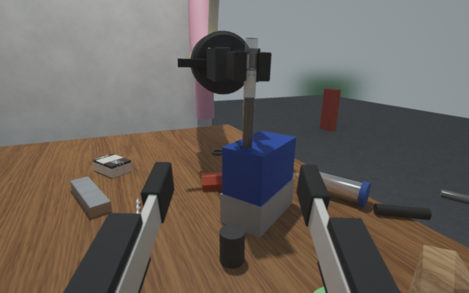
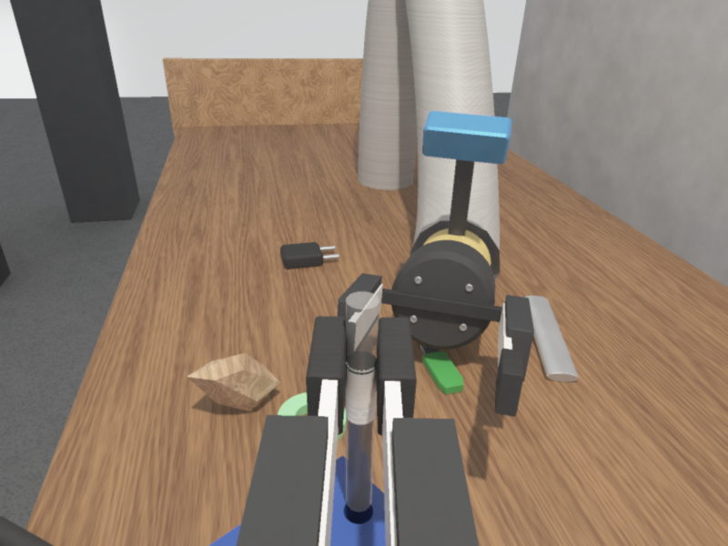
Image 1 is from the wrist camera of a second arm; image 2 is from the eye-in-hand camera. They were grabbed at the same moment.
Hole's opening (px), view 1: [246, 147]
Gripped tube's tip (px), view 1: [247, 148]
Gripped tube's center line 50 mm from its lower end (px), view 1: [249, 89]
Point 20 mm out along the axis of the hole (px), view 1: [246, 125]
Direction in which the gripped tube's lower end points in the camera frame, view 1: [-0.02, 0.95, 0.31]
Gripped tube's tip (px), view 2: [358, 501]
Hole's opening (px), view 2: [358, 510]
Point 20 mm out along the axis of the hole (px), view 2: [359, 473]
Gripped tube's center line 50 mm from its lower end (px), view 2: [360, 400]
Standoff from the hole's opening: 0 mm
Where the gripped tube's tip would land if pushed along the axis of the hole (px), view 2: [358, 501]
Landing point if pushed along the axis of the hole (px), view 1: [247, 148]
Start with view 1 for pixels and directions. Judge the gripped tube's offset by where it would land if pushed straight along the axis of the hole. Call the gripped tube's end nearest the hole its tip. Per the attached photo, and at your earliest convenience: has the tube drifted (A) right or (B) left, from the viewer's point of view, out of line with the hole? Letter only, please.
A
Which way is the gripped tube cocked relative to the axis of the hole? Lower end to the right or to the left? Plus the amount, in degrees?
Left, 1°
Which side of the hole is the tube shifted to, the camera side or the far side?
The camera side, 4 mm.
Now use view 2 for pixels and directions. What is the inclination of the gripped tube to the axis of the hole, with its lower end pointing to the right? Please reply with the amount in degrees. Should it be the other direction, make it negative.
+1
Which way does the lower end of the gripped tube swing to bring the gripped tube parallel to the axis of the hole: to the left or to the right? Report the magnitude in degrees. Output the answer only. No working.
Left, 1°
